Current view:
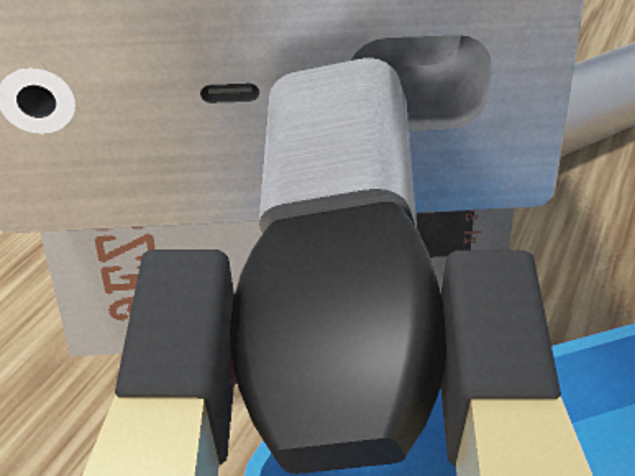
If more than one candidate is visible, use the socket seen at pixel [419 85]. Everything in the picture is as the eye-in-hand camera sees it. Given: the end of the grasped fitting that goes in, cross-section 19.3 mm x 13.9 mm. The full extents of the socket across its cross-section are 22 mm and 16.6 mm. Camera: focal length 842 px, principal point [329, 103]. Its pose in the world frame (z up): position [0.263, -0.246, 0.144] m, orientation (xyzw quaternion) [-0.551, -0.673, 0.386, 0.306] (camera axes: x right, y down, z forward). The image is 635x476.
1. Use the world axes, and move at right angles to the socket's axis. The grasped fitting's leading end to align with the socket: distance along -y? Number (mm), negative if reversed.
-12.3
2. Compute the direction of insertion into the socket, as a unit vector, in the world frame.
[-0.96, -0.27, 0.00]
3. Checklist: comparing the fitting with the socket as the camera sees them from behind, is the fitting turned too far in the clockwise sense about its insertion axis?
No
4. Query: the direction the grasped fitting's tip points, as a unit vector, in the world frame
[-0.95, -0.19, 0.23]
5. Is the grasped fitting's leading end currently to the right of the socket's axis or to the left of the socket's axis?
Left
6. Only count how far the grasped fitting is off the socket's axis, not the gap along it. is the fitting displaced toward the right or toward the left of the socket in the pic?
toward the left
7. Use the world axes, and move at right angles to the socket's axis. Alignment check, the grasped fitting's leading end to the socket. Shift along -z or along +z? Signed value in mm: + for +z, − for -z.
-0.8
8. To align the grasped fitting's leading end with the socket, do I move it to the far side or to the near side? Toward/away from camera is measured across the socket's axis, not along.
Far side
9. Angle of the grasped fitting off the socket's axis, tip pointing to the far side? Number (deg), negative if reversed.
-12
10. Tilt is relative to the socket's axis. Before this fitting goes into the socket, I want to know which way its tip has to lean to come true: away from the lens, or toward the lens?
Away from the lens
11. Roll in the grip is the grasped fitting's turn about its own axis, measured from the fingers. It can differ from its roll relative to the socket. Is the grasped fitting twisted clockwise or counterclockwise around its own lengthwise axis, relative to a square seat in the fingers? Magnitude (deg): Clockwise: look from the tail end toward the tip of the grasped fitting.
Counterclockwise, 15°
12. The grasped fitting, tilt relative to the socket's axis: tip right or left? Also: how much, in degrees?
Right, 7°
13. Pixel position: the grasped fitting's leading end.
[338, 97]
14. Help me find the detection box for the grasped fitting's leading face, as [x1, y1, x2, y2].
[273, 58, 403, 133]
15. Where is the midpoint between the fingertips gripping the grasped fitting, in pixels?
[337, 292]
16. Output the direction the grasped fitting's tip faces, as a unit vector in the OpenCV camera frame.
[0.01, -0.70, 0.71]
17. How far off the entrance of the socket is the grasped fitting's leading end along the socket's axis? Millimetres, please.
4.2 mm
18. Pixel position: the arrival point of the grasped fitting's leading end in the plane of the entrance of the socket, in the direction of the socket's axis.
[336, 83]
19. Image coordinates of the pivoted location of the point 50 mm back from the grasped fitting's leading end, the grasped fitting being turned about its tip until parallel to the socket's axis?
[376, 357]
